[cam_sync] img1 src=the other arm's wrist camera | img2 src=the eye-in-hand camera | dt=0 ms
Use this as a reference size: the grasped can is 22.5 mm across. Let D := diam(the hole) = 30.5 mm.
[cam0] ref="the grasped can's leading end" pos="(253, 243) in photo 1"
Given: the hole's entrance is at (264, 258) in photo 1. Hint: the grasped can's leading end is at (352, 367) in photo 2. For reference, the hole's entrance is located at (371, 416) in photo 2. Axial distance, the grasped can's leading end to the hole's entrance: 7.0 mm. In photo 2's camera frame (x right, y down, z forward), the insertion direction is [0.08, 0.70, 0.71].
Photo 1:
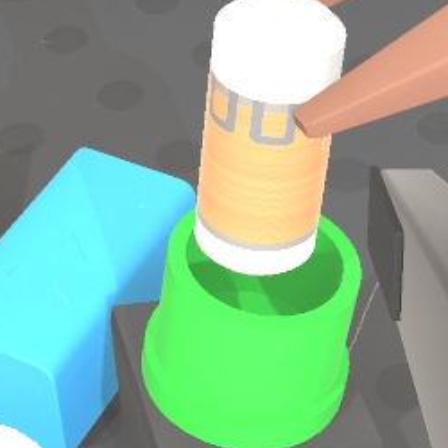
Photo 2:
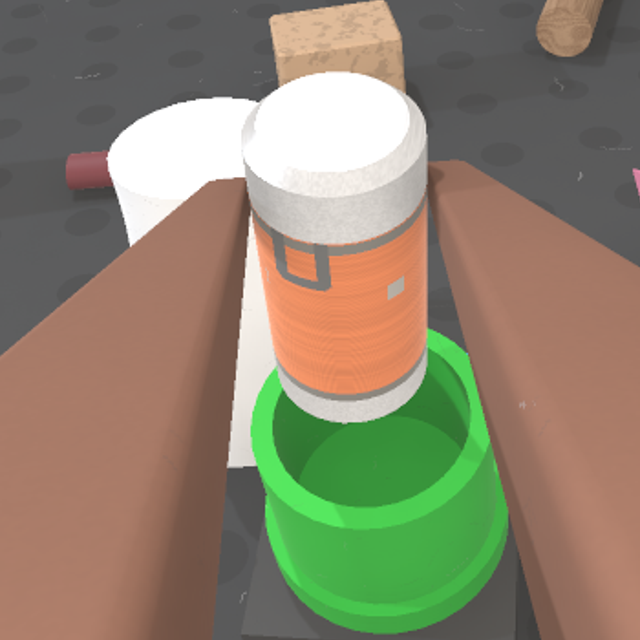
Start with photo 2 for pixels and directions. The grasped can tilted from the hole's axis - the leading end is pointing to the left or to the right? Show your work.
Leading end at (352, 367)
30 mm back along its center line: (341, 229)
If it were straight, that would be at (326, 233)
The difference has a component of 15.3 px to the right
At about 7.63 px/mm, that's 15.3 / 7.63 = 2.0 mm
Its rear end leans asin(2.0 / 30) = 4° that way, so its leading end points to the left
=> left
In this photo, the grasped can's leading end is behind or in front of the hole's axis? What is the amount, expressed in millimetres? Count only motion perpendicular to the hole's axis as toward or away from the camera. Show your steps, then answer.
Photo 2: leading end at (352, 367), hole at (371, 416)
Photo 1: leading end at (253, 243), hole at (264, 258)
Let g be the gap along the axis, d the offset away from photo 2's camera, and s the offset to the right in photo 2
s ≈ -1.3 mm
In photo 2 it looks 7.6 mm out along the axis: 0.55 g + 0.83 d + 0.01 s = 7.6
In photo 1 it looks 2.5 mm out along the axis: 0.74 g - 0.44 d + 0.51 s = 2.5
Solving: g = 7.0 mm, d = 4.5 mm
=> 4.5 mm behind
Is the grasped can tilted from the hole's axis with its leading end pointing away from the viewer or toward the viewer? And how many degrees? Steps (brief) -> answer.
If it were straight, the grasped can would be seen about 36° from end-on
It's seen about 37° from end-on
Its rear end leans 37 - 36 = 1° away from the viewer, so its leading end points toward the viewer
=> 1° toward
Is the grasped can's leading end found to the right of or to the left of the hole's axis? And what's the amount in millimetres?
1.3 mm left
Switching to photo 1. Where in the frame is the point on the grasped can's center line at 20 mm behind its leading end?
(264, 156)
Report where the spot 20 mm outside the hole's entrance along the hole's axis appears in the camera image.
(280, 178)
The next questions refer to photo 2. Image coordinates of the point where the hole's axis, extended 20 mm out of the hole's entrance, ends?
(356, 336)
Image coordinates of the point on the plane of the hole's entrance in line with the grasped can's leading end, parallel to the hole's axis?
(357, 393)
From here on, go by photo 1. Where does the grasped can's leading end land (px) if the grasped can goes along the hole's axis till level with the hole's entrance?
(248, 270)
